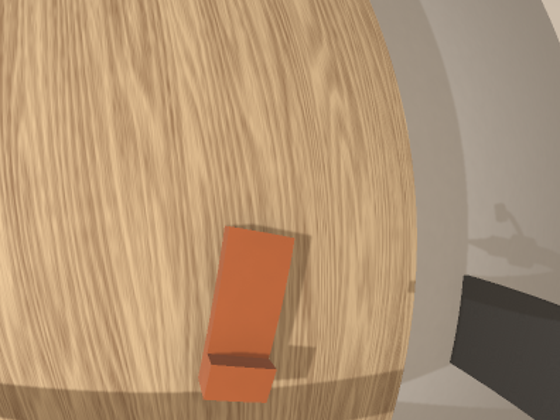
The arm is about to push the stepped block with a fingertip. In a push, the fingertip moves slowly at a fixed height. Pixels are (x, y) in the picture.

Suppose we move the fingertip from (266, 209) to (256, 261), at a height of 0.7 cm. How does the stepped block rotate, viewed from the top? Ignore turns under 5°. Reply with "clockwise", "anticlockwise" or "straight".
straight

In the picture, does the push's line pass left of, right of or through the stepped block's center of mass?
Through it

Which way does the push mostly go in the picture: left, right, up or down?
down
